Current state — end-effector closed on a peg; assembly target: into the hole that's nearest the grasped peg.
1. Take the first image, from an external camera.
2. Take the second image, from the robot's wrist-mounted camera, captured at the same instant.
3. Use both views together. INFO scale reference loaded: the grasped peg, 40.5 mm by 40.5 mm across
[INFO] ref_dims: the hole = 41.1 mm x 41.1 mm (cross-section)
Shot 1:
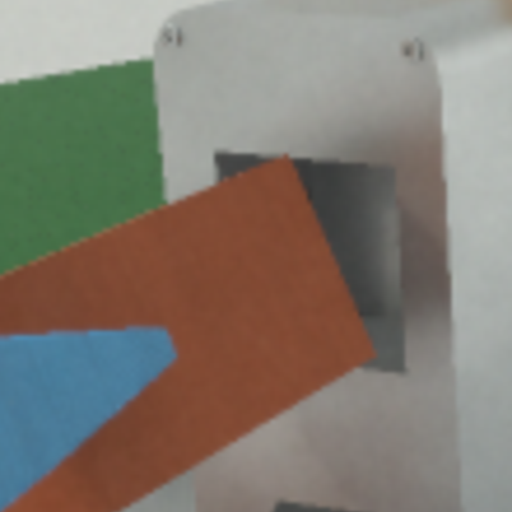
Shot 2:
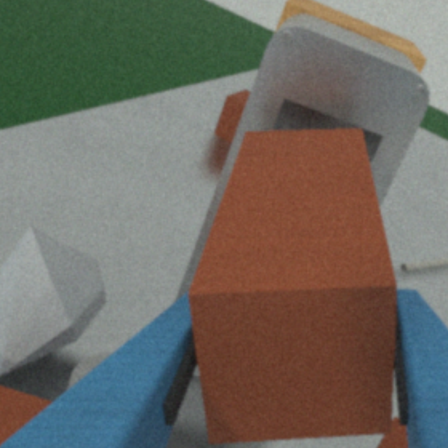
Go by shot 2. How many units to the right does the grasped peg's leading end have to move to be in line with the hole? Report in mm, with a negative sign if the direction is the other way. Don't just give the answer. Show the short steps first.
Tip at (306, 181), hole at (315, 163)
Gap along the axis ≈ 17.4 mm
Pushed straight in, it lands at (308, 163)
Its miss has a component of 6.7 px to the left
Scale that way ≈ 2.53 px/mm
Offset = 6.7 / 2.53 = 2.6 mm
Final answer: 2.6
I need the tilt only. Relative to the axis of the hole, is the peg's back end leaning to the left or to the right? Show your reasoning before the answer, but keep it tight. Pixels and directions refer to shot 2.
Tip at (306, 181)
50 mm back along its center line: (302, 265)
If it were straight, that would be at (295, 260)
The difference has a component of 7.5 px to the right
At about 3.67 px/mm, that's 7.5 / 3.67 = 2.0 mm
Its back end leans asin(2.0 / 50) = 2° that way, so its tip points to the left
Final answer: right
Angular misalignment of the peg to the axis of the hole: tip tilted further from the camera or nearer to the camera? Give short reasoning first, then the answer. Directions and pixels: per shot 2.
Tip at (306, 181)
50 mm back along its center line: (302, 265)
If it were straight, that would be at (295, 260)
The difference has a component of 4.2 px further from the camera
At about 3.14 px/mm, that's 4.2 / 3.14 = 1.3 mm
Its back end leans asin(1.3 / 50) = 1° that way, so its tip points nearer to the camera
Final answer: nearer
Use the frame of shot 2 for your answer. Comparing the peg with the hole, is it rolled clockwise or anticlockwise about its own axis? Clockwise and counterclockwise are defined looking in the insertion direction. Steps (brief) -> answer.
Across its tip, its midline runs from (250, 183) to (361, 180)
Matched to the hole, that would run from (252, 163) to (357, 199)
So it's rolled about 23° anticlockwise
Final answer: anticlockwise
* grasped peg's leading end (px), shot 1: (250, 287)
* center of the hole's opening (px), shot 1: (310, 262)
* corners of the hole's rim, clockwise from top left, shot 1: (214, 150), (394, 166), (406, 374), (231, 352)
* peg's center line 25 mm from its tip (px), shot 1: (178, 324)
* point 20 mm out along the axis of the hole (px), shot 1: (253, 287)
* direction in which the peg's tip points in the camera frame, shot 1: [0.39, -0.38, 0.84]
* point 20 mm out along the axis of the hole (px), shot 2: (313, 185)
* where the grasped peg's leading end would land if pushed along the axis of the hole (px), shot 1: (299, 265)
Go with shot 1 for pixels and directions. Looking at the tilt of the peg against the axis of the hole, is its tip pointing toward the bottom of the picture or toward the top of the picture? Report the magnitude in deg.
up, 2 degrees
